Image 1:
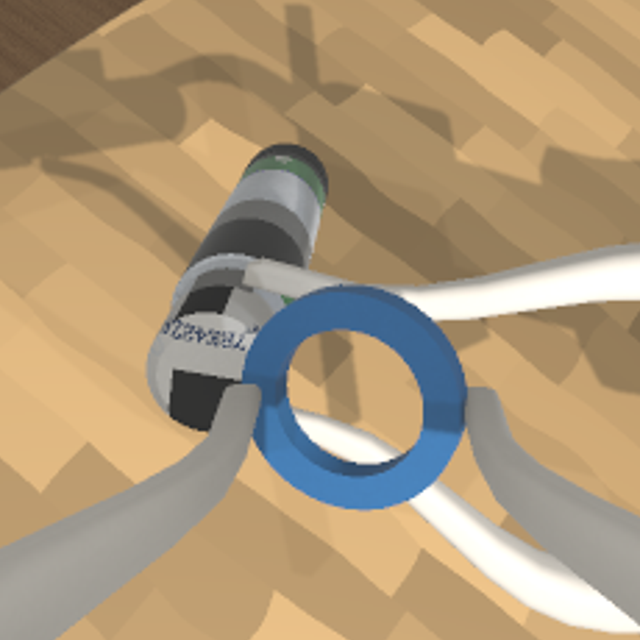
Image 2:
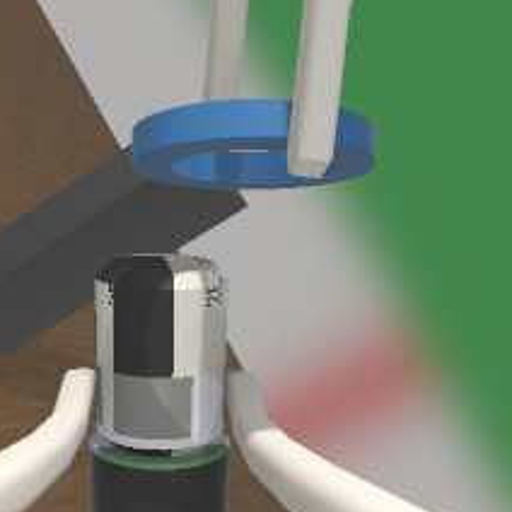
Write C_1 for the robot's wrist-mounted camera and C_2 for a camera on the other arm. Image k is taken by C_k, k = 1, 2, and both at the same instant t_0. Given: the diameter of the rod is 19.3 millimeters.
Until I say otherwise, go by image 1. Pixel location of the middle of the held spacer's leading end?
(358, 393)

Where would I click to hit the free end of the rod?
(207, 379)

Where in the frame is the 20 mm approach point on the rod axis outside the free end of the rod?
(183, 440)

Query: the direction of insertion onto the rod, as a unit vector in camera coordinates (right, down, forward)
[-0.02, -0.45, 0.89]

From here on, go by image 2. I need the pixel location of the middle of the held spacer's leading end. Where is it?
(254, 167)

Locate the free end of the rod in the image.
(161, 262)

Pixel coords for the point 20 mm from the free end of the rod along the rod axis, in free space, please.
(163, 124)

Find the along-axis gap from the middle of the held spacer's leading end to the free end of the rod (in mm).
15.6

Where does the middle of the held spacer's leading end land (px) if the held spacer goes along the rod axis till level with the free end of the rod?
(250, 293)

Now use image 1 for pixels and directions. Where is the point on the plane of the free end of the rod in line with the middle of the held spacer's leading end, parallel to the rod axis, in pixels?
(361, 348)

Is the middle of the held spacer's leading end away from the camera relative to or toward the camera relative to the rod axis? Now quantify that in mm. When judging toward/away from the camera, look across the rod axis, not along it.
10.2 mm toward

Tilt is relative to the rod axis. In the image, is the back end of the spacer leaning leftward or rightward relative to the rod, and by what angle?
Leftward, 17°

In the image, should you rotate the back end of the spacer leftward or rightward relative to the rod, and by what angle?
Rightward, 17°

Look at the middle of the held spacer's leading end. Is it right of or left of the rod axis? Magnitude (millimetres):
20.7 mm right

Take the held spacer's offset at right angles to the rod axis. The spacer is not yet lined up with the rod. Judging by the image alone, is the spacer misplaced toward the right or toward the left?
Toward the right

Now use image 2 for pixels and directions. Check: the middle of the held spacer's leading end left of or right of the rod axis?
right

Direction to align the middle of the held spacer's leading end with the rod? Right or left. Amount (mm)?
11.9 mm left
